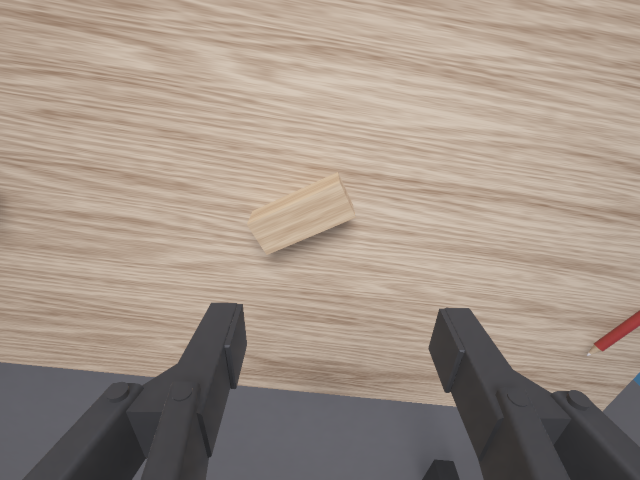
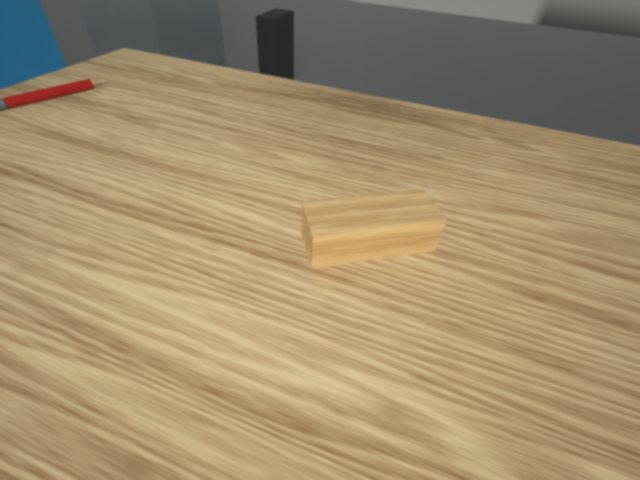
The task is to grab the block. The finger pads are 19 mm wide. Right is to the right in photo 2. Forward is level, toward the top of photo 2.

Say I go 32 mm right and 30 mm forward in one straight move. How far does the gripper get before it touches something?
All the way
